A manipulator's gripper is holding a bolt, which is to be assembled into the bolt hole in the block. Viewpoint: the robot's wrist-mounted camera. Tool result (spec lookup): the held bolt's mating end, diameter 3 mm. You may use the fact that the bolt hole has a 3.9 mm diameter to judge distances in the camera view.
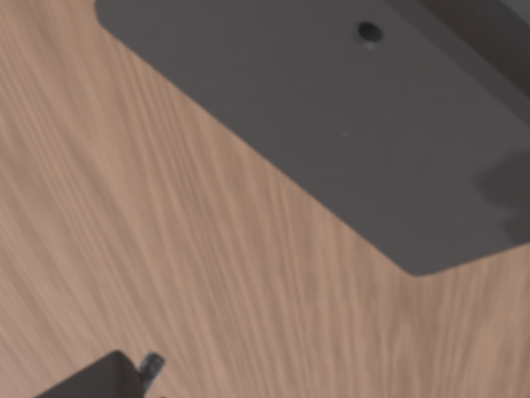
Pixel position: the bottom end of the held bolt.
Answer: [157, 357]
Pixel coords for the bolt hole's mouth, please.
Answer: [368, 35]
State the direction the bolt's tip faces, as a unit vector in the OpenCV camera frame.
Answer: [0.55, -0.79, 0.28]
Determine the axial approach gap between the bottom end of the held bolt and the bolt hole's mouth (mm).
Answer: 58.1
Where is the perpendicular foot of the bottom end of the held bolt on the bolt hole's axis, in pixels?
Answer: [160, 357]
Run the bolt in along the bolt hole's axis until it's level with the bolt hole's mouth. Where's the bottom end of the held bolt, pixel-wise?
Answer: [364, 36]
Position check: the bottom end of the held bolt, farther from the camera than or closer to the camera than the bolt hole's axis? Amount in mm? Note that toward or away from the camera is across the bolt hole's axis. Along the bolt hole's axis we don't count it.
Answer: 0.6 mm farther
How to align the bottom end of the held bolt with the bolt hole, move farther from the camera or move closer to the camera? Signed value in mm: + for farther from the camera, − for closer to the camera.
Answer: -0.6
